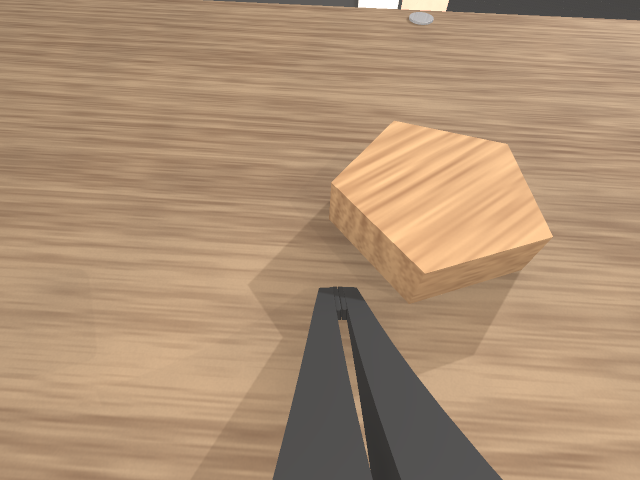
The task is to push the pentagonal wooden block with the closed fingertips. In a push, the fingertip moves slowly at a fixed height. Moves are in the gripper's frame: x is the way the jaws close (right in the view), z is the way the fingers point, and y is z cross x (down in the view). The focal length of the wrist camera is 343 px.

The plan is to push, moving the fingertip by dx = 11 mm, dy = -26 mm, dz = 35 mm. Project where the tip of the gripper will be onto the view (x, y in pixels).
(355, 205)

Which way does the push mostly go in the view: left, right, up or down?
up

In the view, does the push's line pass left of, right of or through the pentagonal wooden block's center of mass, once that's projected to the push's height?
Left of it

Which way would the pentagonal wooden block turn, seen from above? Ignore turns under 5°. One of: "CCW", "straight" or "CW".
CW
